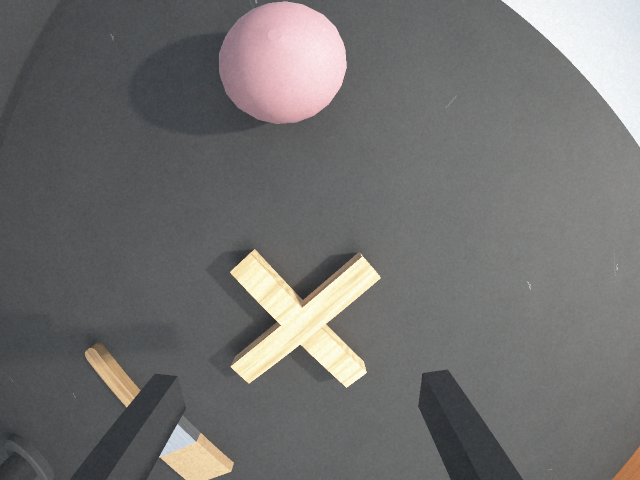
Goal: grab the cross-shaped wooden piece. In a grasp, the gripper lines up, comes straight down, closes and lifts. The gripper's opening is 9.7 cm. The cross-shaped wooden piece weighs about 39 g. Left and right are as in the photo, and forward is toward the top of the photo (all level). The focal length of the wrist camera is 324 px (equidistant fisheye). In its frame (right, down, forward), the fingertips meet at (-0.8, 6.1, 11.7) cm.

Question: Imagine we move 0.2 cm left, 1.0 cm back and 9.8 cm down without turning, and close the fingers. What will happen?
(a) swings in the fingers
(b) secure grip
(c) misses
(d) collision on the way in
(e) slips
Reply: b

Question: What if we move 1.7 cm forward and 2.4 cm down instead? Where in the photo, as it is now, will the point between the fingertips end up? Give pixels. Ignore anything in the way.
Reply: (300, 331)

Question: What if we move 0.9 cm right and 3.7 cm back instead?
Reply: (320, 458)

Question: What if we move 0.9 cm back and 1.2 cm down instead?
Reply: (300, 397)
